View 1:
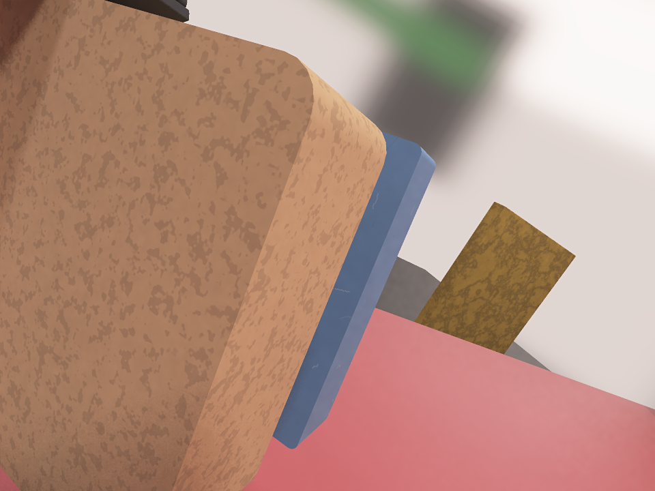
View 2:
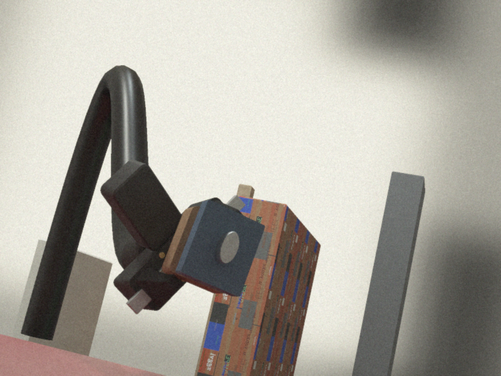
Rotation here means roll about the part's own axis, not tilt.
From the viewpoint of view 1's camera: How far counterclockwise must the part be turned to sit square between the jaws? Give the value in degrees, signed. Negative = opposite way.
24
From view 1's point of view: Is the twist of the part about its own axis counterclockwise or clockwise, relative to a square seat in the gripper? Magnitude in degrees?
Clockwise, 24°
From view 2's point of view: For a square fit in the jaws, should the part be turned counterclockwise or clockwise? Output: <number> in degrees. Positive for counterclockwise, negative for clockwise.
-24
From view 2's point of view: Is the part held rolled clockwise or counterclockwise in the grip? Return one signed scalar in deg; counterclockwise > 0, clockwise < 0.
24
